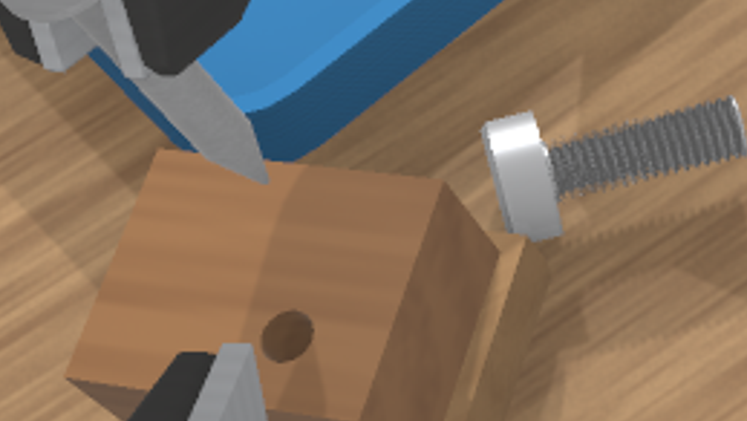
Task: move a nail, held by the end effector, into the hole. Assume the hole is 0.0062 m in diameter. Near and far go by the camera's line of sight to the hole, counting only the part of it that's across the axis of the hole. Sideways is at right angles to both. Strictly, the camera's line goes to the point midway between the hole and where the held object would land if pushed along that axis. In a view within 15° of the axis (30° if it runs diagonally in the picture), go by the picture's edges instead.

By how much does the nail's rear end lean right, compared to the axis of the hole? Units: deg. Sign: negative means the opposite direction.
0
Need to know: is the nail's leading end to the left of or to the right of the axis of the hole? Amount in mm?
Right, 9.9 mm
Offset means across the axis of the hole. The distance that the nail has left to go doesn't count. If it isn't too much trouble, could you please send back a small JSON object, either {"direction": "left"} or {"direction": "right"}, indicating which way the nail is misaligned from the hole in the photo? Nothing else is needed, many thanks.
{"direction": "right"}
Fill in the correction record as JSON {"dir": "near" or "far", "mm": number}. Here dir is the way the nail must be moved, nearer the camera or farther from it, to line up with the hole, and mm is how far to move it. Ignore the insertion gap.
{"dir": "near", "mm": 6.2}
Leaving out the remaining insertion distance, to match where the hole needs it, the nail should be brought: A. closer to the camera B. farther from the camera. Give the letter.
A
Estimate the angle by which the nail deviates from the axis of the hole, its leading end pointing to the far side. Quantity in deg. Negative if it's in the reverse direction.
0
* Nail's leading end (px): (266, 181)
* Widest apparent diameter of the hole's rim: 59 px
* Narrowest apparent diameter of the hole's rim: 46 px
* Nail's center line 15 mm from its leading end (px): (194, 103)
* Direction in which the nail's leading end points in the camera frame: [0.25, 0.43, 0.87]
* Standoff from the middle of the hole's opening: 13.2 mm
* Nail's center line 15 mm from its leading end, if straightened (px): (194, 105)
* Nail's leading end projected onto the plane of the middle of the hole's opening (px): (321, 241)
